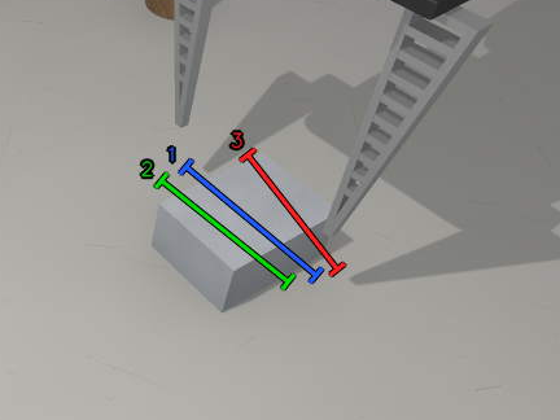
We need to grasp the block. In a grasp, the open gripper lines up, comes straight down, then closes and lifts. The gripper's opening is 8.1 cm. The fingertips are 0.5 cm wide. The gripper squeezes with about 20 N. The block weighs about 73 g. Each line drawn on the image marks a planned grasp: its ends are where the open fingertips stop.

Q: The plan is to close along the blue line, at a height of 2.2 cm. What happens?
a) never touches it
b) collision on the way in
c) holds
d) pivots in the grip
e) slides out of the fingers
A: c
